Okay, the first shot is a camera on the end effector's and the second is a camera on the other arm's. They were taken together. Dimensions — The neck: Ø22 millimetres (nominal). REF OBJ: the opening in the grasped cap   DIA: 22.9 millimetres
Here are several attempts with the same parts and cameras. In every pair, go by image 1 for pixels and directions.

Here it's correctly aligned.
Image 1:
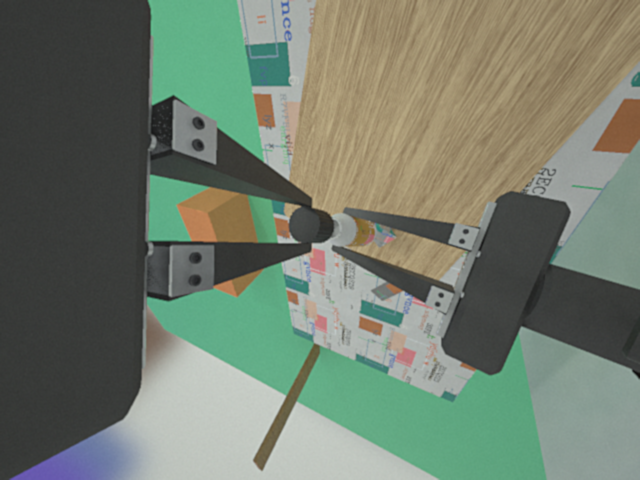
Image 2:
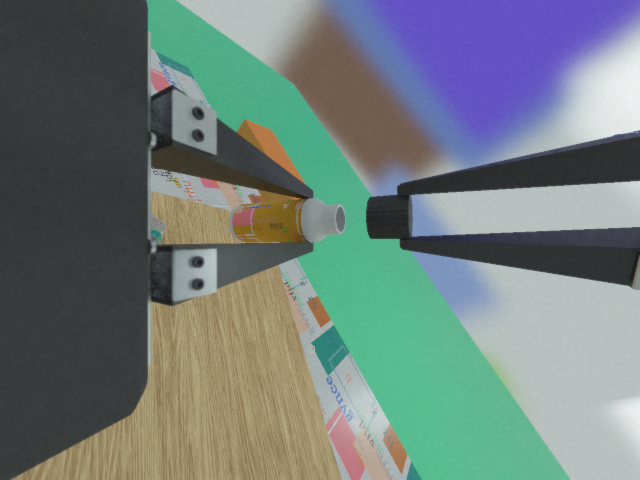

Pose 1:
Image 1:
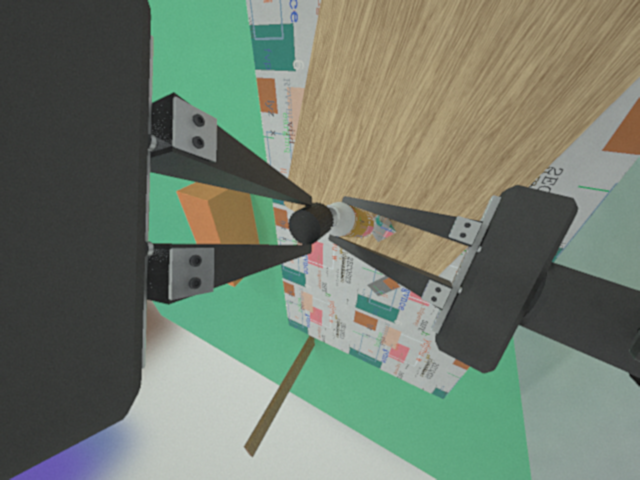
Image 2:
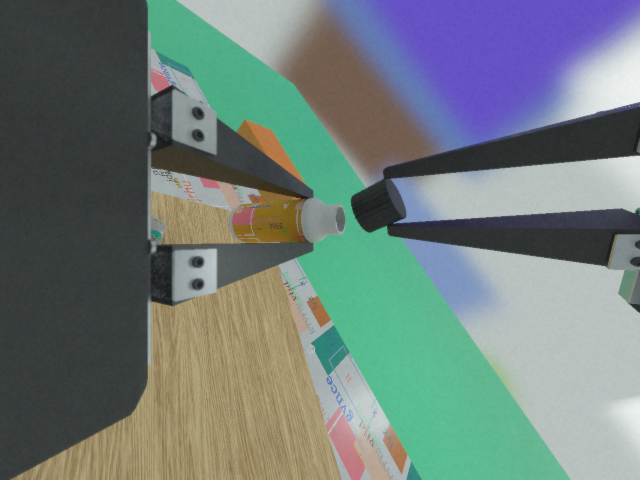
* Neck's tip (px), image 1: (328, 217)

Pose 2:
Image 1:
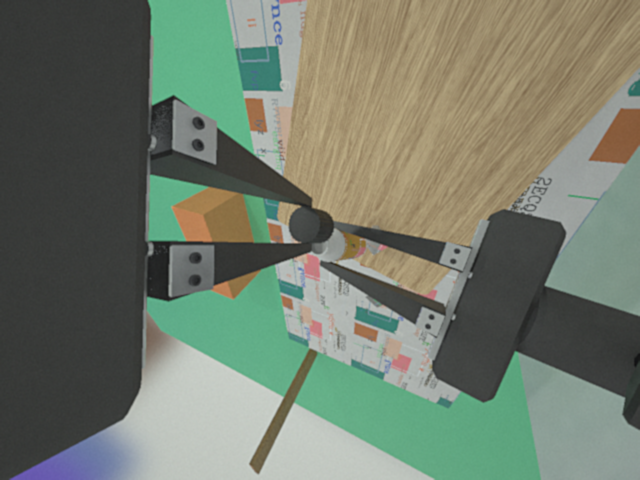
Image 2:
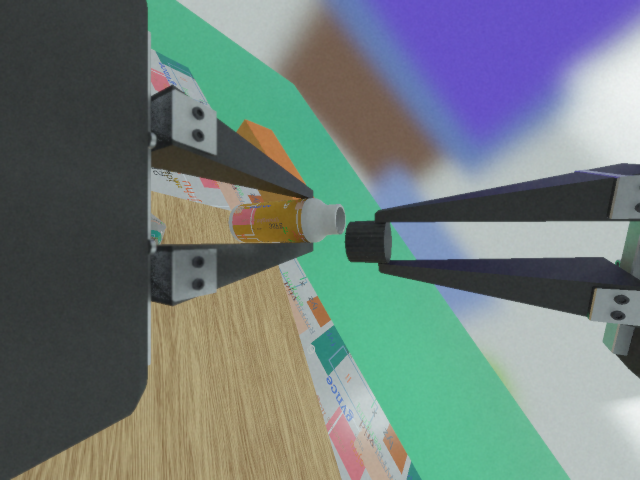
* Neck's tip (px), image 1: (317, 244)

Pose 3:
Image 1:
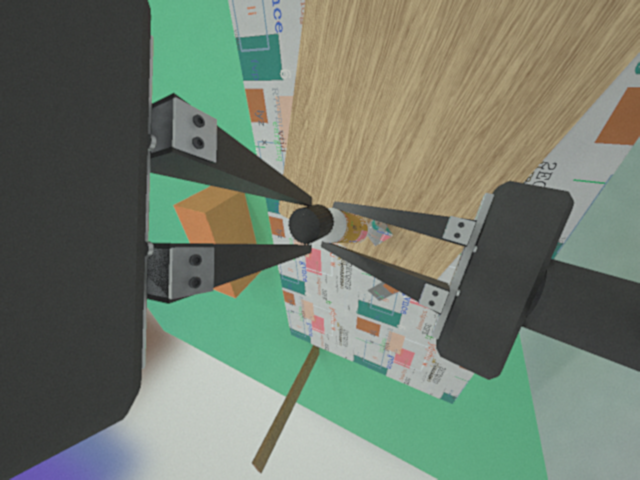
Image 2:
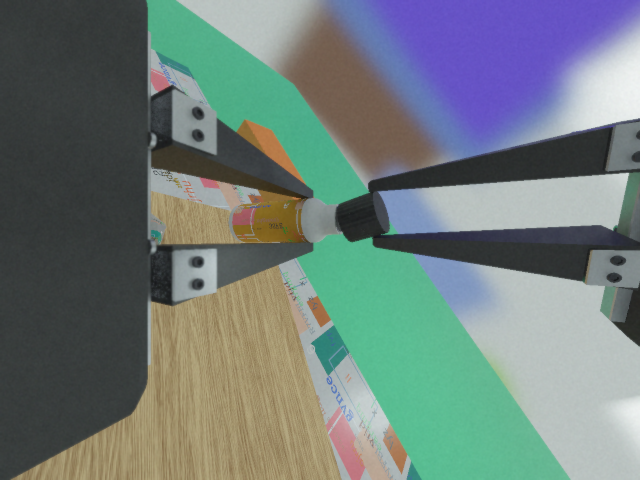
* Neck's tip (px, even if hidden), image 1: (318, 223)

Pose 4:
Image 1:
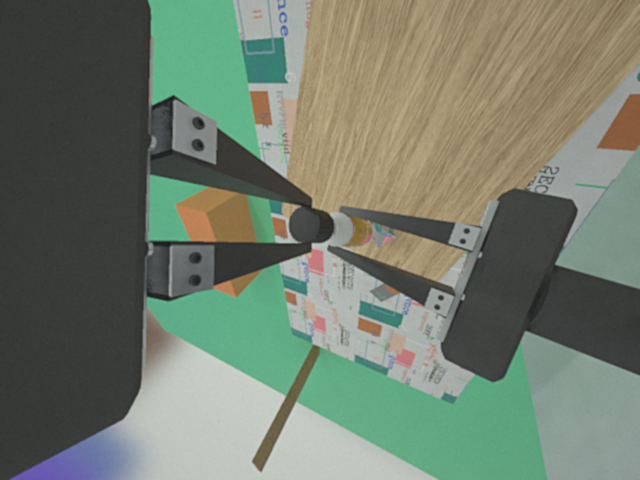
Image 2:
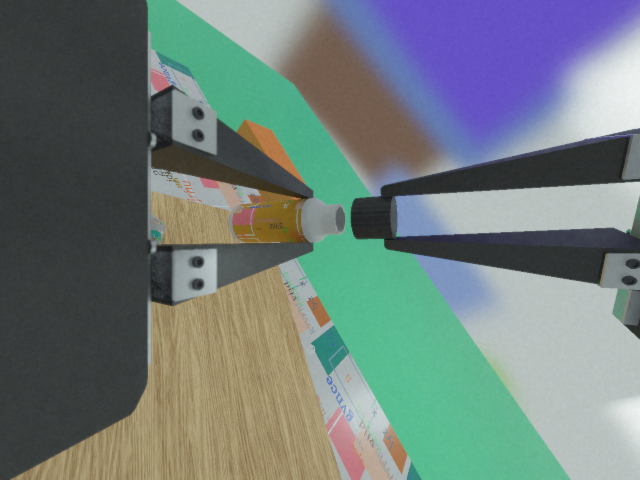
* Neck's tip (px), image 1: (326, 227)

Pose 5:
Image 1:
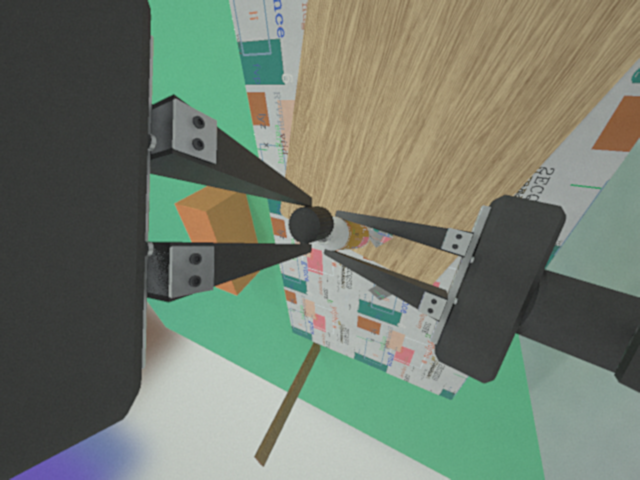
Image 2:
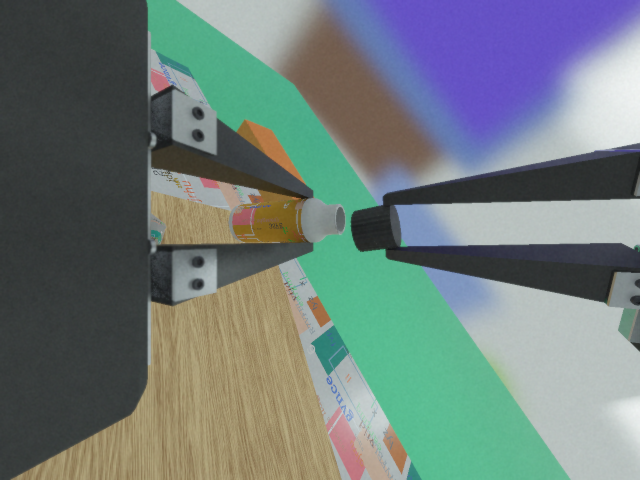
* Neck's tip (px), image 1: (322, 232)
